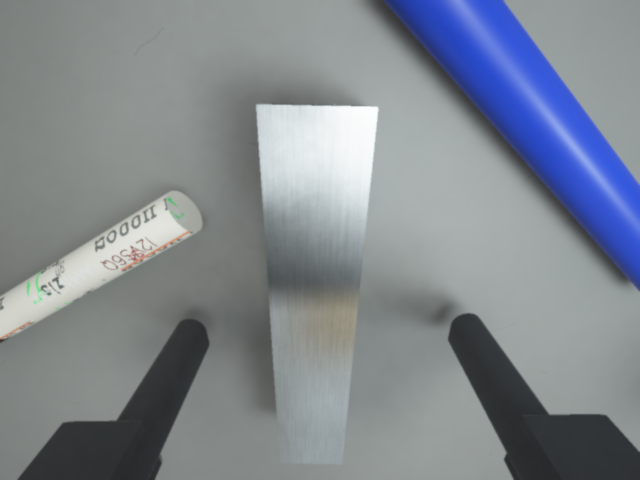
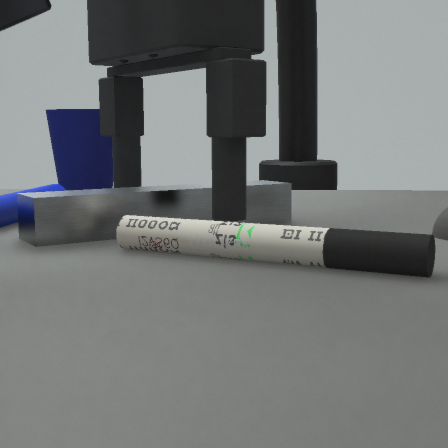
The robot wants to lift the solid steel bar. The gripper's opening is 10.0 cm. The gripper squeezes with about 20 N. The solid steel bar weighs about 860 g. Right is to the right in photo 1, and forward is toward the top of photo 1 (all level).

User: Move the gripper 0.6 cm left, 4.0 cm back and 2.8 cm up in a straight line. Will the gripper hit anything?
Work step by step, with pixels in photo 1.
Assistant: Path of the gripper's tip: [327, 332] to [311, 462]
Height above the table: 1.0 cm to 3.8 cm
Nothing is in the way.
Answer: No
